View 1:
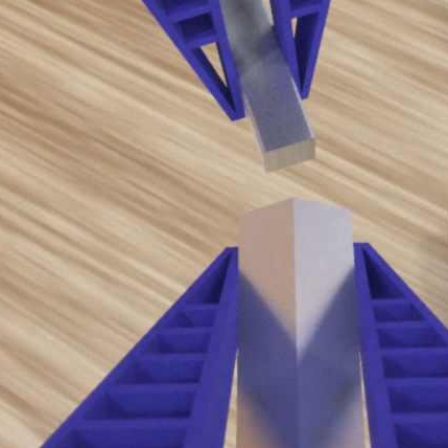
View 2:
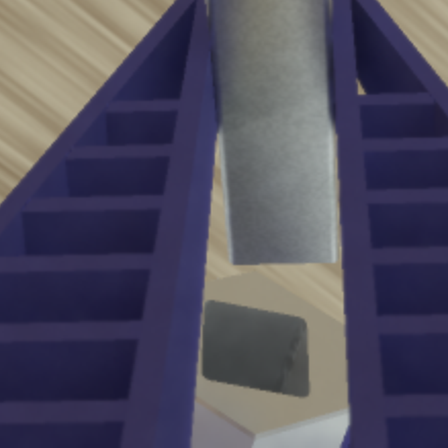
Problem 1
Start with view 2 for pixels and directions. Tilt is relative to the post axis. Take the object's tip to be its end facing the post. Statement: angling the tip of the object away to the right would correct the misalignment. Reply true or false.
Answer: false

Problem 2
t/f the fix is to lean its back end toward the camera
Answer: false

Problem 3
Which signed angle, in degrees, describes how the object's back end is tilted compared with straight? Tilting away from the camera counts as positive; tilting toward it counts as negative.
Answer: -6°

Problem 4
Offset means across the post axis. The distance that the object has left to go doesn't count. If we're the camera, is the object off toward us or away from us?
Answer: toward us

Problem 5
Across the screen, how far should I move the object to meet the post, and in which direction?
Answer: 3.2 mm to the right

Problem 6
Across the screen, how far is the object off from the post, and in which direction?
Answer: 3.2 mm to the left
